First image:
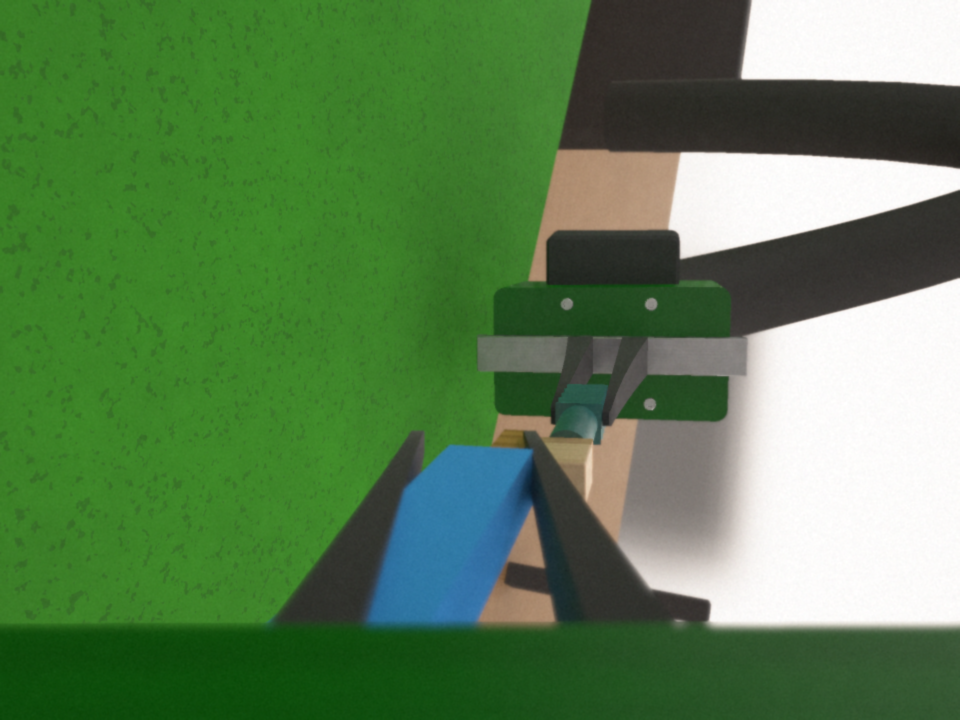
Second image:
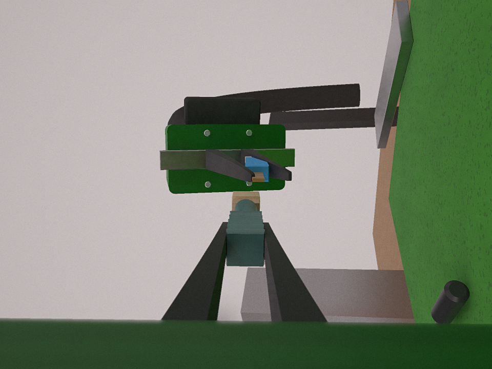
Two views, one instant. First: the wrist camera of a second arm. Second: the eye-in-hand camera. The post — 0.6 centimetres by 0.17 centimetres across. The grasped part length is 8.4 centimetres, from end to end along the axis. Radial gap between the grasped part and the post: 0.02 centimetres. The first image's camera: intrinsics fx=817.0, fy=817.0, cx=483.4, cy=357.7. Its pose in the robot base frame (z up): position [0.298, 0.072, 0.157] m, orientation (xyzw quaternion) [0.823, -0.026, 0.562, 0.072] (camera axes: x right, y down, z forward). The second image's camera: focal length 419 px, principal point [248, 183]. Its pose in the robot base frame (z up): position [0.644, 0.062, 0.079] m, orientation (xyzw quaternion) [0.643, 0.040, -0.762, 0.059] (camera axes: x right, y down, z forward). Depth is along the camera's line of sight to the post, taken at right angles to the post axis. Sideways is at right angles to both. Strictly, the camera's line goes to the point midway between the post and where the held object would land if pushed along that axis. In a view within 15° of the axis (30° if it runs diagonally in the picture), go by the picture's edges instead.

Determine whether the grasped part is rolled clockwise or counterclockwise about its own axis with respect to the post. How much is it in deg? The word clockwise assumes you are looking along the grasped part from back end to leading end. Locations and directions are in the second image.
1° clockwise
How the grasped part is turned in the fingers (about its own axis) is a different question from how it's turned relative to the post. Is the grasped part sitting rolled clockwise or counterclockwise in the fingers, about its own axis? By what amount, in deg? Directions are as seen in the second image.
0°
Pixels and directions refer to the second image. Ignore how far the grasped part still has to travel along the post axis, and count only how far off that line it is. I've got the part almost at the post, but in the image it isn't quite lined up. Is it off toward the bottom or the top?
bottom
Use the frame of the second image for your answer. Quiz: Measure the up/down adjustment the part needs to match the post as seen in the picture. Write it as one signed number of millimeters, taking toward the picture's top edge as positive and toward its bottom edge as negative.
+9.6 mm
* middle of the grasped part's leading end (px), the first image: [552, 484]
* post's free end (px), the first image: [520, 434]
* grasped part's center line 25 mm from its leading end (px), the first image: [566, 451]
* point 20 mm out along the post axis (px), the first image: [535, 412]
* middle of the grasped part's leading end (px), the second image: [246, 199]
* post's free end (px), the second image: [258, 180]
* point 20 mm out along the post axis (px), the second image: [259, 186]
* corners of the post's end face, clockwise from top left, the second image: [252, 178], [264, 178], [264, 181], [252, 181]
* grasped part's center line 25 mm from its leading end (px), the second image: [245, 209]
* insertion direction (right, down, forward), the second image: [0.00, -0.14, 0.99]
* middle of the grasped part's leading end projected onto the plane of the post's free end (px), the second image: [246, 199]
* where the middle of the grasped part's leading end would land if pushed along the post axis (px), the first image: [551, 485]
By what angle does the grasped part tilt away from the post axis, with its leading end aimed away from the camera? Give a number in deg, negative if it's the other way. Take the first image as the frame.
0
